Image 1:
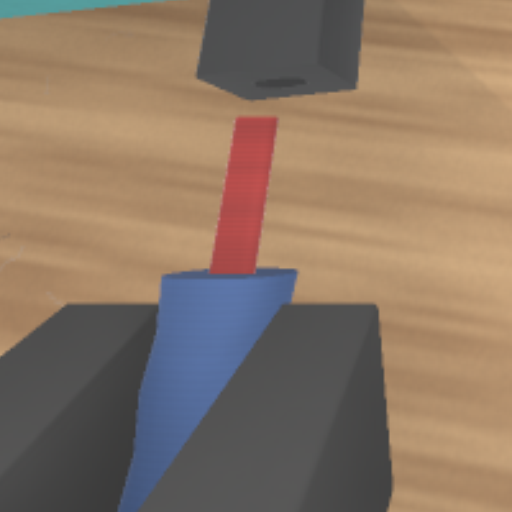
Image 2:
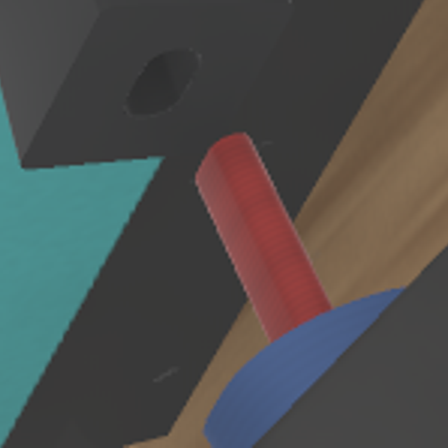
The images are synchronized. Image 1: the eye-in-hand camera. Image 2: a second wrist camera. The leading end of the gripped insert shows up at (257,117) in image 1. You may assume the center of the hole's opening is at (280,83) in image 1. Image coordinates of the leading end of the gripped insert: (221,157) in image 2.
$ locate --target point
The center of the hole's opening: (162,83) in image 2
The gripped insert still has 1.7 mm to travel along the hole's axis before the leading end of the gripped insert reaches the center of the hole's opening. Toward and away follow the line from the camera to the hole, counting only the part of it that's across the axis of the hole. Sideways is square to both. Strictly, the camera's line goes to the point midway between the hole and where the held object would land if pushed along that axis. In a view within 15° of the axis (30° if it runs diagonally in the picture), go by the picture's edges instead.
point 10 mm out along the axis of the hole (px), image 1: (264,206)
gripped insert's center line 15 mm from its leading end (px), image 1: (227,303)
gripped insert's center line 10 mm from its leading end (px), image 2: (297,316)
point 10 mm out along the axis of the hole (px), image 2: (216,237)
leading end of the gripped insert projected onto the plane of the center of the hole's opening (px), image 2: (212,133)
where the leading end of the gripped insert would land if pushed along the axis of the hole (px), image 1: (260,97)
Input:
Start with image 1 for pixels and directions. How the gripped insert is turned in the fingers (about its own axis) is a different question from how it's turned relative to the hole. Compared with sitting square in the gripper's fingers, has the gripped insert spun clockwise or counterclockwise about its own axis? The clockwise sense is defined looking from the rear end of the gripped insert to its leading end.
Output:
counterclockwise
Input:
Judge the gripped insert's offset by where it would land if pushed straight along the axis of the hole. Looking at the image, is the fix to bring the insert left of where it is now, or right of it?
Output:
The fix is to bring it right.
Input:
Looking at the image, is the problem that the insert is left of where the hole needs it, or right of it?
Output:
It's left of it.
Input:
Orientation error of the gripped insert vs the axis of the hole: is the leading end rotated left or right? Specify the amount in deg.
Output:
1 degree right
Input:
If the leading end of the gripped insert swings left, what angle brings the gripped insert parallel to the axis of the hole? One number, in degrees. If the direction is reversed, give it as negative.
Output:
1
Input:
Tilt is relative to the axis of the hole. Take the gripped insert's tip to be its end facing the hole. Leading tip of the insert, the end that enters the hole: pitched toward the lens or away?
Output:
Toward the lens
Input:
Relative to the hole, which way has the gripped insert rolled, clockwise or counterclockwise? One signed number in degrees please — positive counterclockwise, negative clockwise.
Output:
5
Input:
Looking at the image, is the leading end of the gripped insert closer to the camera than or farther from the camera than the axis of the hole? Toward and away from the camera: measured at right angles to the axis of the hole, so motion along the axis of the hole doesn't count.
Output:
farther
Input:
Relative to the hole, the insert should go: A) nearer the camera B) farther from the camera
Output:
A
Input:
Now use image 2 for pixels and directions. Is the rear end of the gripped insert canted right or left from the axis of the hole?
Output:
right
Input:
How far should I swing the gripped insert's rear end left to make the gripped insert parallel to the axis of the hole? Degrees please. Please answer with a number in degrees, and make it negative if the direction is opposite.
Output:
4
